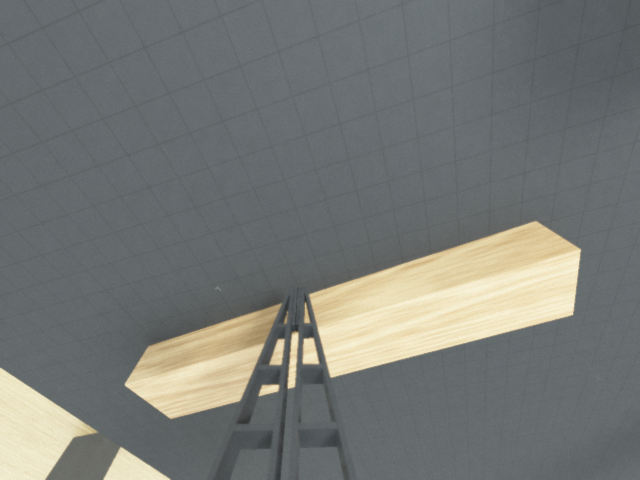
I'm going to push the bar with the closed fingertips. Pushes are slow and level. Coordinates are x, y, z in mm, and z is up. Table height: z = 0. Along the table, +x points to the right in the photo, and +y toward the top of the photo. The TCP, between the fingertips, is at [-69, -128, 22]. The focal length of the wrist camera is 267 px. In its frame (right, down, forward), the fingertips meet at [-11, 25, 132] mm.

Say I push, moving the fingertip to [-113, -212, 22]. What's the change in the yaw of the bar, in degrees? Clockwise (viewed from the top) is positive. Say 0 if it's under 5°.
-16

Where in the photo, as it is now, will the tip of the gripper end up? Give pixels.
[235, 390]

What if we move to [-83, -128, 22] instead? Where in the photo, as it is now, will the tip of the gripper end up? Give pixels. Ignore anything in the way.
[268, 291]

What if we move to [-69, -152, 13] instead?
[300, 312]

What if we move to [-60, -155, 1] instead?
[315, 300]

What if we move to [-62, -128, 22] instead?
[311, 291]
